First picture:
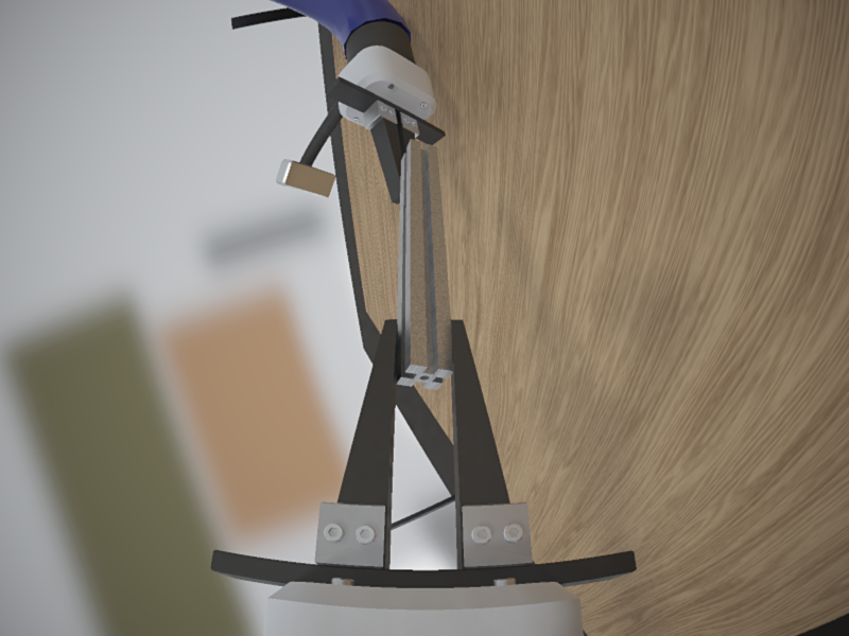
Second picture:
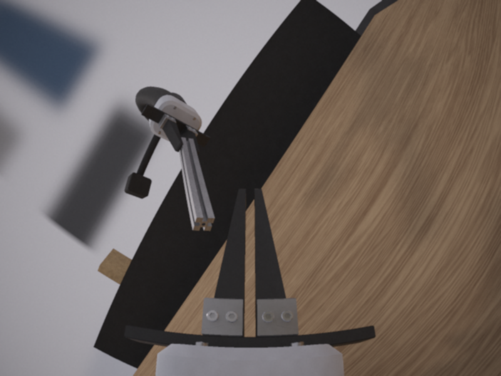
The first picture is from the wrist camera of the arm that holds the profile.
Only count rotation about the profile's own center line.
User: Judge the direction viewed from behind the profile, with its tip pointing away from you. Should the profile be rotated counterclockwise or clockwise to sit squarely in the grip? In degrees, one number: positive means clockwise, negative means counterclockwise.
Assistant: -21
